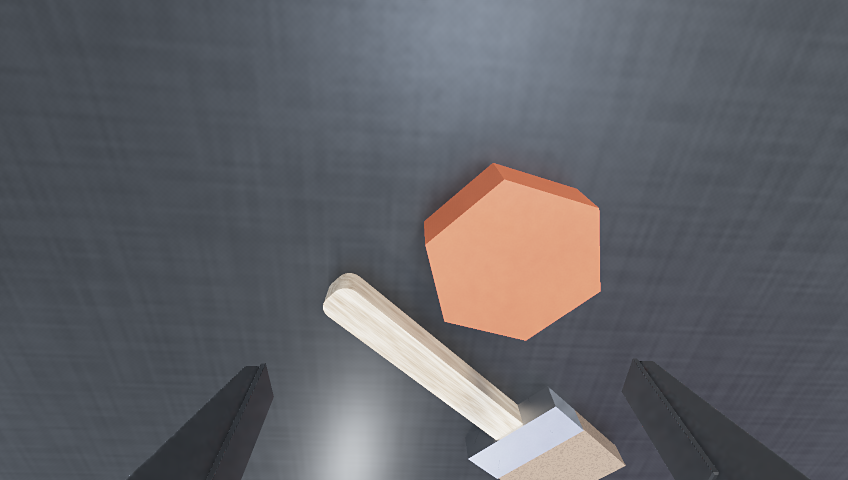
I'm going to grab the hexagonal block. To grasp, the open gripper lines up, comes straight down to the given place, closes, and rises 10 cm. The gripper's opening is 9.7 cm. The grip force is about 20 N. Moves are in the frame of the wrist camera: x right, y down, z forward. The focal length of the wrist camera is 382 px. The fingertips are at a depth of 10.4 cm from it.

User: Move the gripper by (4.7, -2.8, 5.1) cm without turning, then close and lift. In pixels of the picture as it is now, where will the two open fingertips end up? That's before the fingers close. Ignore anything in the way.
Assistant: (438, 264) and (675, 262)

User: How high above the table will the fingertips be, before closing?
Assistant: 1.3 cm

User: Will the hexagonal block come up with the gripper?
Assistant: No

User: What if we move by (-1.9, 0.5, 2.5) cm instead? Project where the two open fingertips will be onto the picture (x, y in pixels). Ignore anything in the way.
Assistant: (242, 365) and (530, 362)

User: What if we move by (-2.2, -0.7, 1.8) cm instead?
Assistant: (224, 335) and (528, 332)

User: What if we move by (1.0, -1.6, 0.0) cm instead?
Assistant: (309, 321) and (664, 318)

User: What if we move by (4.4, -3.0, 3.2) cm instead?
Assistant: (432, 261) and (702, 259)

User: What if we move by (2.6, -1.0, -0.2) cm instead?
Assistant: (366, 345) and (727, 341)

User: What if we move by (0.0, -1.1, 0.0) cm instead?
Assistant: (270, 338) and (626, 334)

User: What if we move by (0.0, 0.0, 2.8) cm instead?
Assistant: (302, 349) and (582, 346)

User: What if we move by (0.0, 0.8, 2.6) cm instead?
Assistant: (299, 375) and (585, 371)
